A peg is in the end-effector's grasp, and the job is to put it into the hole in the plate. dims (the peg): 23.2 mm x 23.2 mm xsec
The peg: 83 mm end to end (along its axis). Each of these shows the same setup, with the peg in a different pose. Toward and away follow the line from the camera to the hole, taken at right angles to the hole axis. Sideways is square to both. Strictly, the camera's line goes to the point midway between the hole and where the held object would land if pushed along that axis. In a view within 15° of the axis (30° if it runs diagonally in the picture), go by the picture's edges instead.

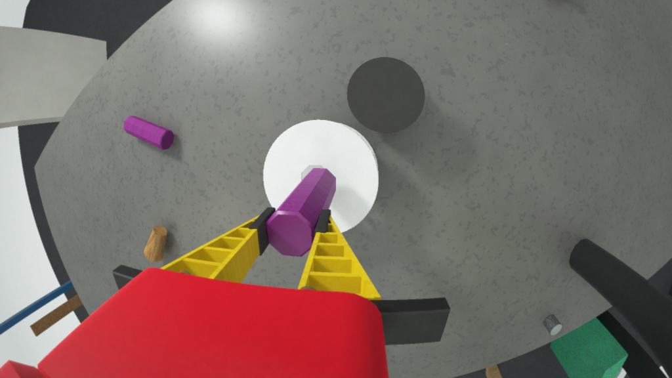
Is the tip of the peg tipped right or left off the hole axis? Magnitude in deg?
2° left
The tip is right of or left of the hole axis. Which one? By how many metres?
0.0071 m right
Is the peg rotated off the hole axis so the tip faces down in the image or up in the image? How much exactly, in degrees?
5° up
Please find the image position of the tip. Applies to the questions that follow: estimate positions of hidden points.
(320, 182)
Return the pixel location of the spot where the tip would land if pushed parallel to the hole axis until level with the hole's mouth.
(324, 179)
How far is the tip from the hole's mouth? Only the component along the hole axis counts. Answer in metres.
Unclear at this size: probably 0.0000 to 0.0200 m. A closer look would settle it.

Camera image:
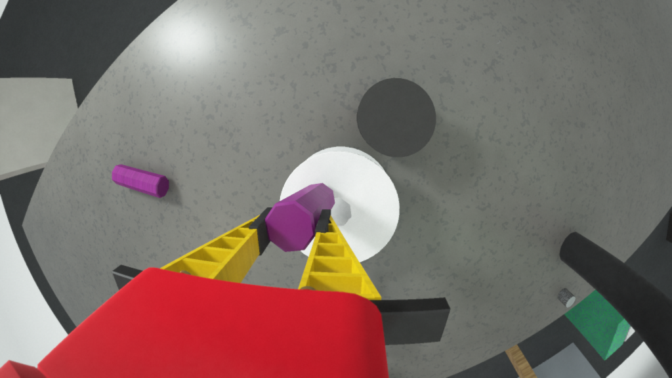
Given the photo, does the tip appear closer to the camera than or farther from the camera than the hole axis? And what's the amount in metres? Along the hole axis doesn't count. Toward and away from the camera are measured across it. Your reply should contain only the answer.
0.0083 m closer
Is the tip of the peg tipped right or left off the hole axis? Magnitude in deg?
4° right
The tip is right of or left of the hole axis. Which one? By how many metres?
0.0153 m left
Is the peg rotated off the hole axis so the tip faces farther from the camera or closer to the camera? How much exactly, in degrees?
6° farther
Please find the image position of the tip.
(319, 198)
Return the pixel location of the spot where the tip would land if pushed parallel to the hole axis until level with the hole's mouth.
(319, 197)
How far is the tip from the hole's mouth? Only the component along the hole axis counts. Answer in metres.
0.0039 m

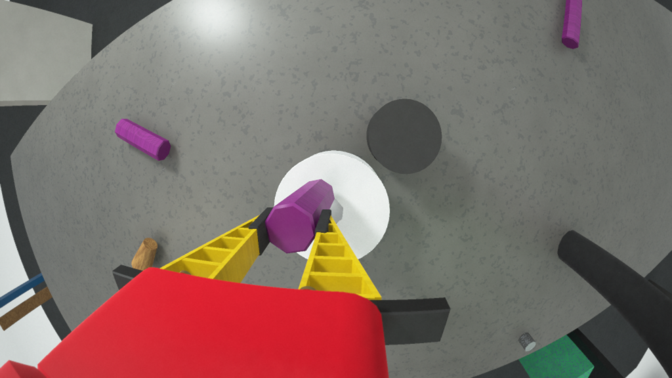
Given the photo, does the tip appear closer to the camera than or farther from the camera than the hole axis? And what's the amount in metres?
0.0134 m closer
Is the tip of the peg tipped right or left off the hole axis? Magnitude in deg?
3° right
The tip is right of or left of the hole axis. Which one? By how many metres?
0.0119 m left
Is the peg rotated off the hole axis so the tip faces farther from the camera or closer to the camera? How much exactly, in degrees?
1° farther
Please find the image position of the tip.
(318, 194)
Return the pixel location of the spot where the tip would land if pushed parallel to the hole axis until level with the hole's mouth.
(320, 191)
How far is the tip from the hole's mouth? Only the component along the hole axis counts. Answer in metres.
Unclear at this size: probably 0.0000 to 0.0190 m. A closer look would settle it.

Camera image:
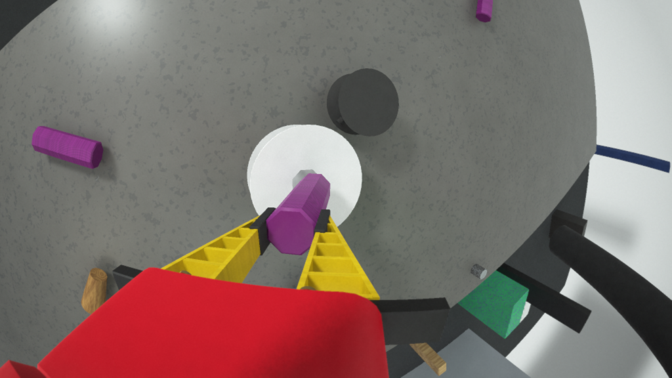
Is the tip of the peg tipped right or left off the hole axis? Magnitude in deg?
25° right
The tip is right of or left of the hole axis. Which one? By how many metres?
0.0020 m right
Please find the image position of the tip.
(314, 188)
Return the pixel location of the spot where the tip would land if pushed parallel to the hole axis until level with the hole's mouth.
(309, 184)
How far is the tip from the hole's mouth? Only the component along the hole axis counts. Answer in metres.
0.0154 m

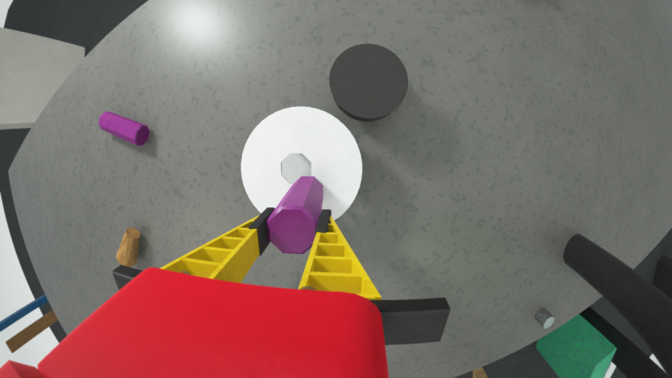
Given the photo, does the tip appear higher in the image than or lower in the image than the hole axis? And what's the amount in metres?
0.0167 m lower
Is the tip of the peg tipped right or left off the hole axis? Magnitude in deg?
4° left
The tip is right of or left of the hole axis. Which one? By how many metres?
0.0092 m right
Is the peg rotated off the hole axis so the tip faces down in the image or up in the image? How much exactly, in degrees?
3° up
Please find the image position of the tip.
(307, 191)
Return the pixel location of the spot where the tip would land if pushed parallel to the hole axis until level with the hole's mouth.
(308, 190)
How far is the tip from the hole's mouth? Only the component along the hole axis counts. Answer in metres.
Unclear from nearly end-on: probably 0.0000 to 0.0090 m. A look from the side would help.

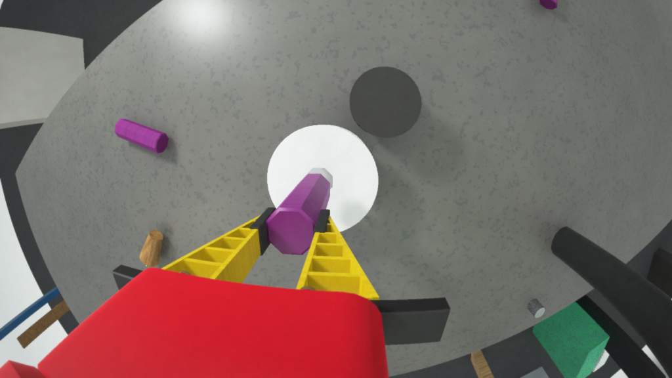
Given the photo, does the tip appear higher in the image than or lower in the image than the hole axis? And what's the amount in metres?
0.0000 m
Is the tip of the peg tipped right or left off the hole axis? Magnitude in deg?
0°
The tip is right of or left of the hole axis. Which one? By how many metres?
0.0000 m
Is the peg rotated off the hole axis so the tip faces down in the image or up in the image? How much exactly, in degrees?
0°
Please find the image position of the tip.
(314, 188)
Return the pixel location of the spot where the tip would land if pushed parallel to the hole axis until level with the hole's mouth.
(318, 181)
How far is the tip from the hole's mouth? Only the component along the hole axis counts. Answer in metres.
Unclear from nearly end-on: probably 0.0090 to 0.0320 m. A look from the side would help.
